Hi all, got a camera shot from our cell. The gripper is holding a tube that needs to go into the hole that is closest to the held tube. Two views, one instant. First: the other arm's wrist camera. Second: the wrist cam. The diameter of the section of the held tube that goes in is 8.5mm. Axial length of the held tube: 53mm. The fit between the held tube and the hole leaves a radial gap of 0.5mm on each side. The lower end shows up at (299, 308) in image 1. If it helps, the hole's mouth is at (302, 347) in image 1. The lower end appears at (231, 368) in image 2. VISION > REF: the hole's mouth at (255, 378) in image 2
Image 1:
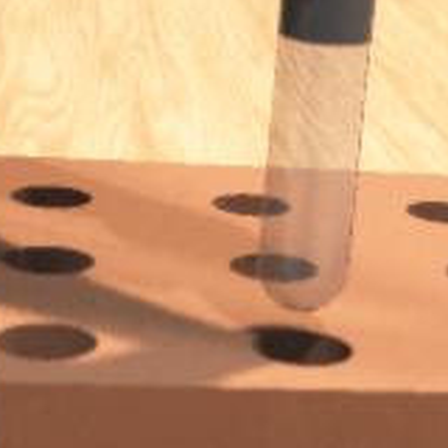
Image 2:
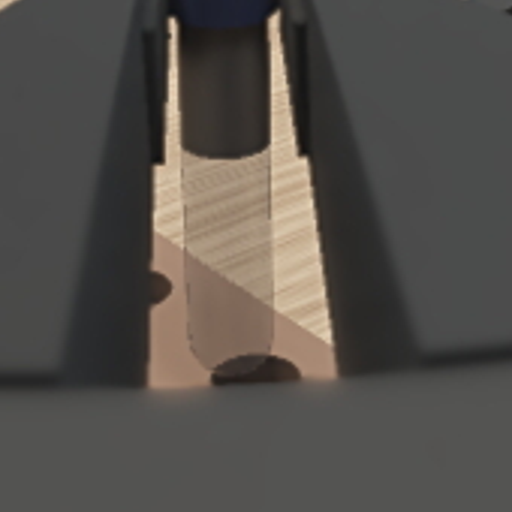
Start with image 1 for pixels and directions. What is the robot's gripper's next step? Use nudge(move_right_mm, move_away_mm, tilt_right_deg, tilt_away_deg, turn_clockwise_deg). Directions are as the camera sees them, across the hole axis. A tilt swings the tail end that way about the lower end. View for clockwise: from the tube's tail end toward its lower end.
nudge(0.6, -3.0, 0, 1, 0)
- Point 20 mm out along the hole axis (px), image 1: (320, 136)
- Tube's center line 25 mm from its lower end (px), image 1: (323, 47)
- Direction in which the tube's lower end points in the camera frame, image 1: [-0.09, 0.98, 0.20]
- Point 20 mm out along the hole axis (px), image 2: (249, 213)
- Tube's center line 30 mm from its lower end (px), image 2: (224, 102)
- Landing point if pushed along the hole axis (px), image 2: (232, 390)
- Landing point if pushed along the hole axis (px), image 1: (297, 336)
